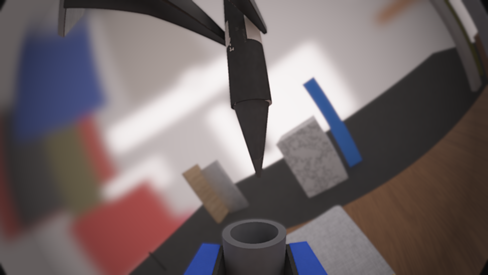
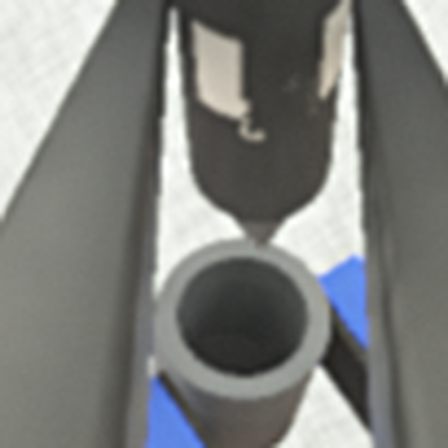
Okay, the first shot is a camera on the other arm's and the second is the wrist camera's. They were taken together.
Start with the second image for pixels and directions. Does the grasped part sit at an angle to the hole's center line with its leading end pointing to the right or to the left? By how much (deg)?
4° right
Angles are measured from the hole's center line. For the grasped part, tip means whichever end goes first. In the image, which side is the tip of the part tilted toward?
Right
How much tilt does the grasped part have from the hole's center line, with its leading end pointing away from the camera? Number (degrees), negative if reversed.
1
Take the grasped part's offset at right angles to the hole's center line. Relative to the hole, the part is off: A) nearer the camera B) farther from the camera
B
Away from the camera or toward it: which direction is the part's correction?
Toward the camera.
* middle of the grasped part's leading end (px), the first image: (259, 177)
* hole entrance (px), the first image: (254, 231)
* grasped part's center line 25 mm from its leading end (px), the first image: (252, 112)
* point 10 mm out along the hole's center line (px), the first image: (253, 208)
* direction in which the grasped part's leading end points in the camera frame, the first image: [0.10, 0.99, -0.11]
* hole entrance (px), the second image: (242, 316)
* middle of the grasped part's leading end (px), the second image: (260, 244)
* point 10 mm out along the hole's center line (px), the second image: (247, 293)
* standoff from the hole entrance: 21.7 mm
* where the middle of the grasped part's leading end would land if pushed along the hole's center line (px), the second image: (248, 298)
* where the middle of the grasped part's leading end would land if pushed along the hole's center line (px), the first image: (260, 229)
